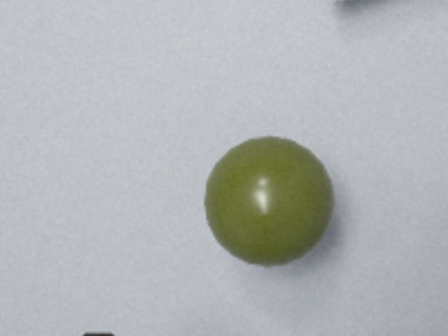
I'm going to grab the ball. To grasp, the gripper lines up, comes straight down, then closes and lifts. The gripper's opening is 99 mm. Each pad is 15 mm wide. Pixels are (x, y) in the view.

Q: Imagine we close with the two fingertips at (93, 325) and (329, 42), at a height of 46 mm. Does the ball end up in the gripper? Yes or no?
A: No
